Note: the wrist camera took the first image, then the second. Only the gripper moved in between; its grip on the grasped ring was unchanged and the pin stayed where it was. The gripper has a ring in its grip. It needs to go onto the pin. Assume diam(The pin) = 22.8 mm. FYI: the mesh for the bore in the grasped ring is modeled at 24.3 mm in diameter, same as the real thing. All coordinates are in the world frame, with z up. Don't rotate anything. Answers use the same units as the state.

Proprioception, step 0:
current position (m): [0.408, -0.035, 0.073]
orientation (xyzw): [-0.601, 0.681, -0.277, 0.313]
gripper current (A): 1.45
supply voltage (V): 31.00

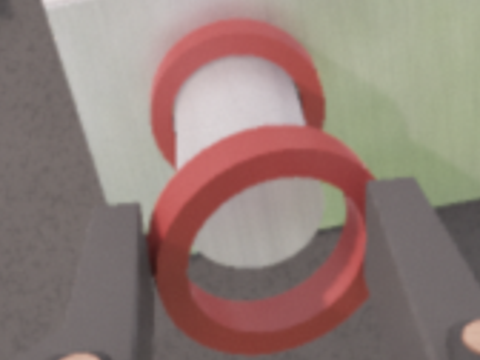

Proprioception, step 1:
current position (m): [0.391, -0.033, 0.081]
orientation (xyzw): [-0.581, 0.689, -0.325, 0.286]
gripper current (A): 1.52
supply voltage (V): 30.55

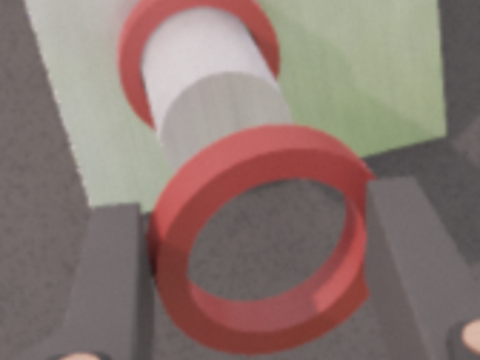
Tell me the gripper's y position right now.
-0.033
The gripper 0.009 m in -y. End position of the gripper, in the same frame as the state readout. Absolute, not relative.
[0.391, -0.042, 0.081]
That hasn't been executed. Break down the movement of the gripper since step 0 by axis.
[-0.017, 0.002, 0.008]
